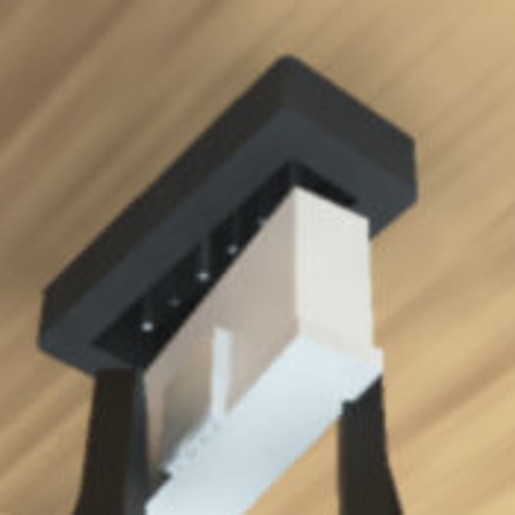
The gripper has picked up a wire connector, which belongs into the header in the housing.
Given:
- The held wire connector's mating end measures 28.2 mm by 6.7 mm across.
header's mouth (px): [217, 275]
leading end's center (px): [242, 307]
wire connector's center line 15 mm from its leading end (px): [238, 444]
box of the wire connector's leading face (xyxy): [131, 184, 367, 412]
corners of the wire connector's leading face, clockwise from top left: [295, 184], [367, 217], [197, 412], [131, 387]
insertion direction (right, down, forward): [0.00, -0.77, 0.63]
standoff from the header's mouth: 4.6 mm
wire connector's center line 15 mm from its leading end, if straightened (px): [238, 444]
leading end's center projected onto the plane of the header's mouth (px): [243, 269]
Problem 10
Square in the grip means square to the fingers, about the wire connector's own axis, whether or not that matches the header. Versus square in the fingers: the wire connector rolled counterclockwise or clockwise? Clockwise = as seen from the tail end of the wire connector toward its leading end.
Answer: clockwise
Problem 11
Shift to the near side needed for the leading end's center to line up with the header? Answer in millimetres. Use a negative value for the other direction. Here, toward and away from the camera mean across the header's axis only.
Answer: -0.9
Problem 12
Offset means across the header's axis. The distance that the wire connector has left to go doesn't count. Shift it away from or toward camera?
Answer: Away
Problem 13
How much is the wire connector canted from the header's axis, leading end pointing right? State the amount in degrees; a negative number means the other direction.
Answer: 0
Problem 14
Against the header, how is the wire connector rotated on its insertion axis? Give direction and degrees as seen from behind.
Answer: Anticlockwise 9°
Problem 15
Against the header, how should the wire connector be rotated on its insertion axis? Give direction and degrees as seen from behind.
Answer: Clockwise 9°
